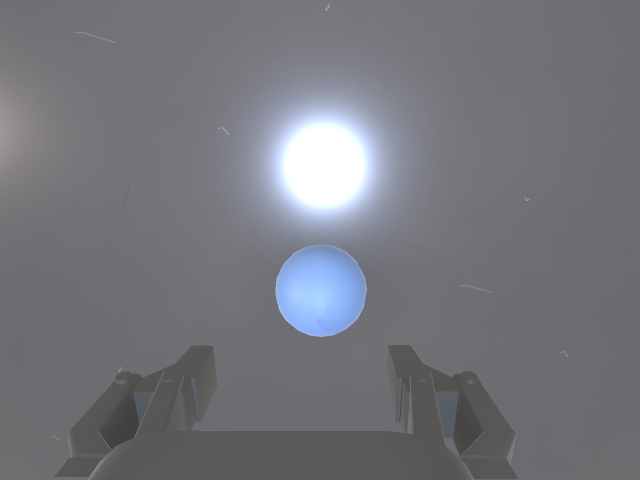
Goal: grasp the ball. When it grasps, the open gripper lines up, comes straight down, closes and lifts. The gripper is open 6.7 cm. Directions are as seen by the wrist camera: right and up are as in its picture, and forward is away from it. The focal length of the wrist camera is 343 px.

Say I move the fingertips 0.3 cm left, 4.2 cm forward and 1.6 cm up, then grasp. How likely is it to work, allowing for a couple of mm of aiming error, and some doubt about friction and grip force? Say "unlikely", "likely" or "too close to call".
too close to call

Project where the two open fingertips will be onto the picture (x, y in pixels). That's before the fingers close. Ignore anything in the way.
(234, 305) and (365, 304)

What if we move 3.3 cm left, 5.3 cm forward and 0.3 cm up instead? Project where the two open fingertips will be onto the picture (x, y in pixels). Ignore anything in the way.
(184, 325) and (306, 325)

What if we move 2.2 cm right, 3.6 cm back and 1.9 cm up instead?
(252, 347) and (487, 346)

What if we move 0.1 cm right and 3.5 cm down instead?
(217, 454) and (388, 455)

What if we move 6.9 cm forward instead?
(250, 323) and (363, 322)

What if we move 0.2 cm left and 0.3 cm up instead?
(210, 358) and (381, 358)

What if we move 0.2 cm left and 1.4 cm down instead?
(211, 400) and (382, 400)
